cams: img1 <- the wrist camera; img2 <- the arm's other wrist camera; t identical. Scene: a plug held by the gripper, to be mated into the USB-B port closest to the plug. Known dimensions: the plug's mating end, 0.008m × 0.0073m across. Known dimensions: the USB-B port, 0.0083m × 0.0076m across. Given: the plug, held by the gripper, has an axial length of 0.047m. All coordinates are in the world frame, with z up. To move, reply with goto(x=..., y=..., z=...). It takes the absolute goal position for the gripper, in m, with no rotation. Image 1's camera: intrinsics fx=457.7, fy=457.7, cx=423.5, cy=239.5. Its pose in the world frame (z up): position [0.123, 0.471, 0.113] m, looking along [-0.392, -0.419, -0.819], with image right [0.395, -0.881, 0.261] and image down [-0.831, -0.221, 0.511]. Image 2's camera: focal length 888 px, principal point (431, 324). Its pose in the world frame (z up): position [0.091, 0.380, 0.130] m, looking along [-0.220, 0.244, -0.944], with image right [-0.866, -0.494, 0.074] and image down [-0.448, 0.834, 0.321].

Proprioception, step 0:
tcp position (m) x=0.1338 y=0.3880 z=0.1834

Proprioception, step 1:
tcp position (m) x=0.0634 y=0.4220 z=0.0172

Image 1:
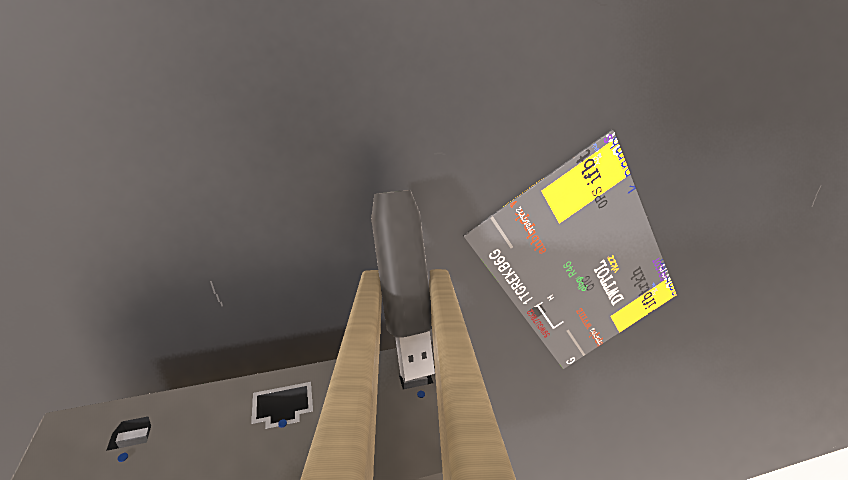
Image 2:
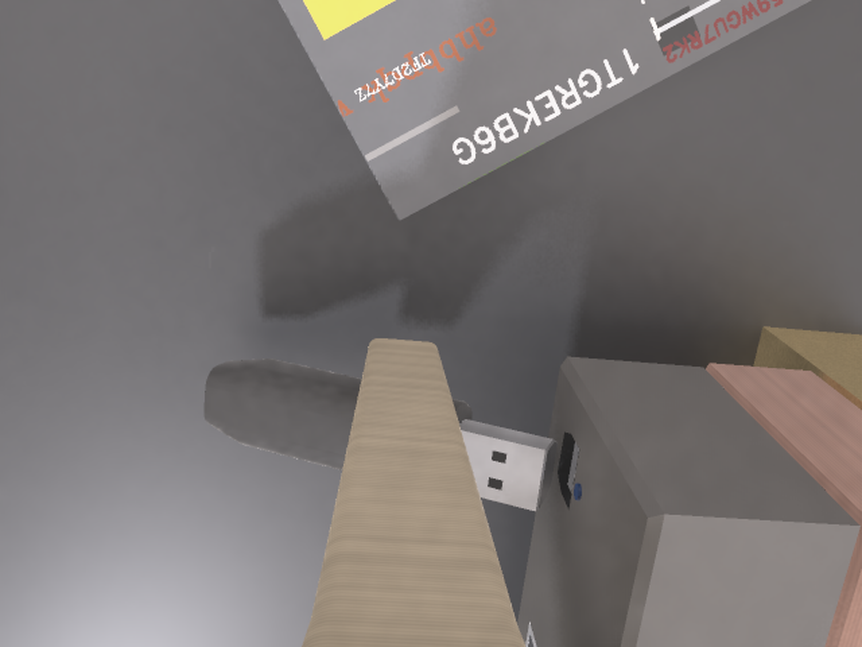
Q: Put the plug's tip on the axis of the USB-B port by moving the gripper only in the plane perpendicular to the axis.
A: goto(x=0.0634, y=0.4219, z=0.0156)
